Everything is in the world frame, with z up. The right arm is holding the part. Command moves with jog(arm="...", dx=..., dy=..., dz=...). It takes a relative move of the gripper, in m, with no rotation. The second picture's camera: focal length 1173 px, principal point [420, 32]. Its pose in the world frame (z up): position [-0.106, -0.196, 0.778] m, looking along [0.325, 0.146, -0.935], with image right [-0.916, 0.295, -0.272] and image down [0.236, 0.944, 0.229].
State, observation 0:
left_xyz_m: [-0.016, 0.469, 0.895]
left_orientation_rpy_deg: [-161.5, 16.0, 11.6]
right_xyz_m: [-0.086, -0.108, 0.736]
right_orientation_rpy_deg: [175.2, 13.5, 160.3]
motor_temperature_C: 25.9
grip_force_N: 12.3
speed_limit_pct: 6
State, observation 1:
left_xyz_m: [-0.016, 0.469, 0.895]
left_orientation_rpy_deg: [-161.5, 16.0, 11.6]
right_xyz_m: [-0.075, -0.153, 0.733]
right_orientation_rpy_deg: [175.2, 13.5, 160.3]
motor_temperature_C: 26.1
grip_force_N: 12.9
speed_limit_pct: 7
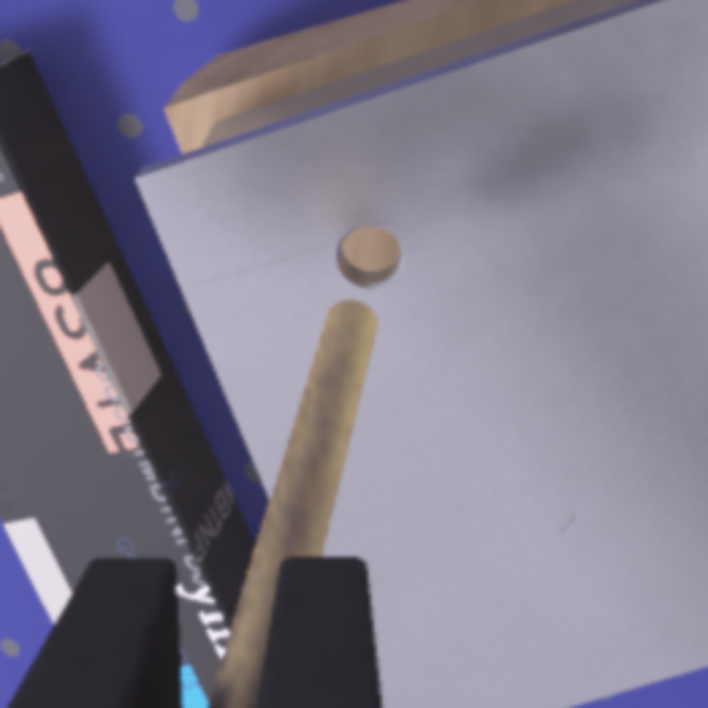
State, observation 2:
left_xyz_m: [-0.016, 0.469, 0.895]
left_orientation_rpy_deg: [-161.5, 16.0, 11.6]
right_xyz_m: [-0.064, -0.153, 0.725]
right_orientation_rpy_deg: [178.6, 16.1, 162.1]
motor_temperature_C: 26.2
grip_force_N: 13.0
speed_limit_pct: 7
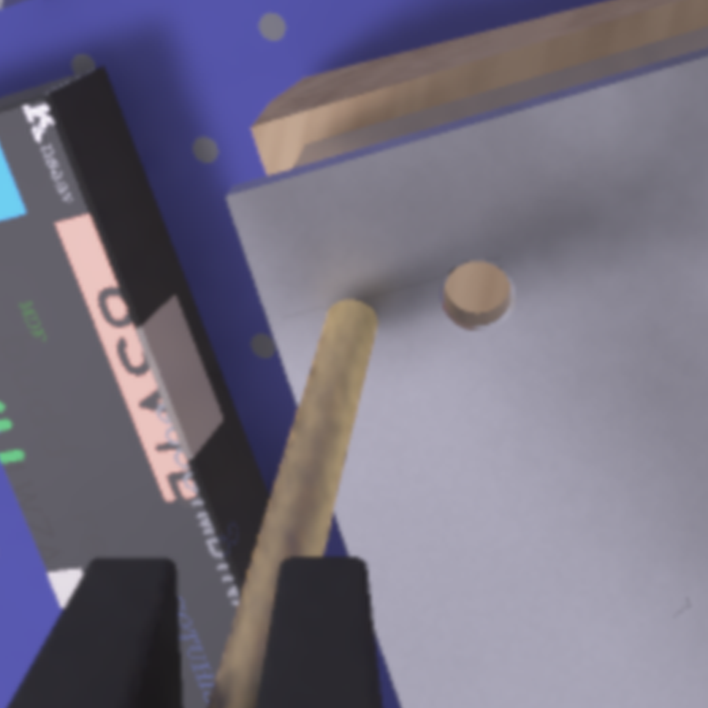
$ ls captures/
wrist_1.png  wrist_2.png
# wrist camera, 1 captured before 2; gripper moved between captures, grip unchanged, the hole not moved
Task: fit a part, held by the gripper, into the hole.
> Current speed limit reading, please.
7%

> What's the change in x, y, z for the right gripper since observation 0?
[0.022, -0.045, -0.011]

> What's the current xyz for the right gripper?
[-0.064, -0.153, 0.725]
